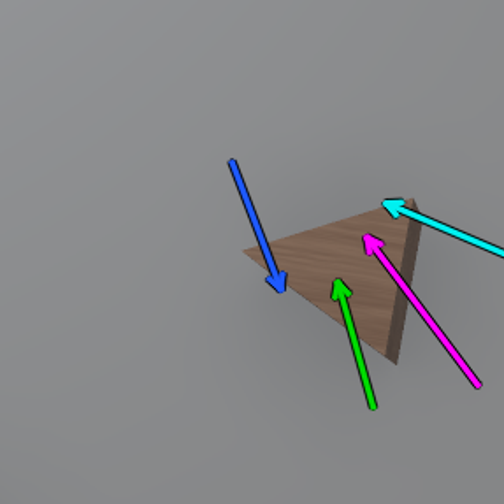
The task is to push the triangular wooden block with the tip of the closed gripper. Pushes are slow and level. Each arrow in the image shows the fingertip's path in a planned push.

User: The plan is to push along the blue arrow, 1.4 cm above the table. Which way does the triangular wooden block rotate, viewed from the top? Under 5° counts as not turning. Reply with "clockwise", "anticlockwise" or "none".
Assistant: anticlockwise
